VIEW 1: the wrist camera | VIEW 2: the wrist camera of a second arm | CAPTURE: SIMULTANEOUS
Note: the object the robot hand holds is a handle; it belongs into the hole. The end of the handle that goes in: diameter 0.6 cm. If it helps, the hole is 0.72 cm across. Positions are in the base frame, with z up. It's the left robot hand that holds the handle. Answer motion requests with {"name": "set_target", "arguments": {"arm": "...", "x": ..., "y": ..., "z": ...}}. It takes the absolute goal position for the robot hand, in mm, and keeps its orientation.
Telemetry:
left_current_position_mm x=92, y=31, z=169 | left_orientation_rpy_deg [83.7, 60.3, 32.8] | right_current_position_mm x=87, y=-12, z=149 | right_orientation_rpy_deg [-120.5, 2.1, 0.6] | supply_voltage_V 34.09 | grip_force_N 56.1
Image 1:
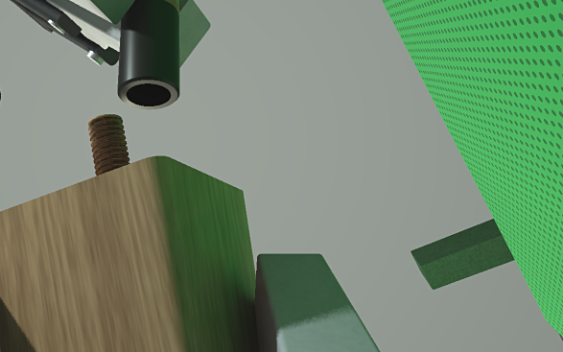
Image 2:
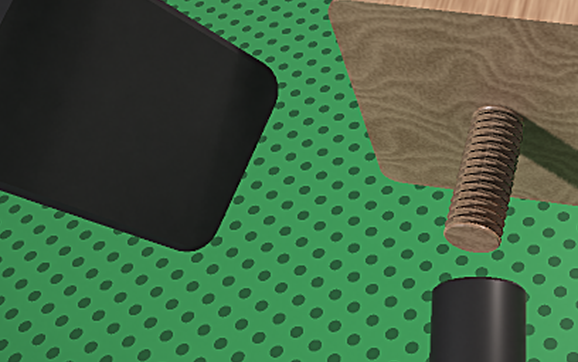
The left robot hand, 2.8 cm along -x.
{"name": "set_target", "arguments": {"arm": "left", "x": 64, "y": 31, "z": 169}}
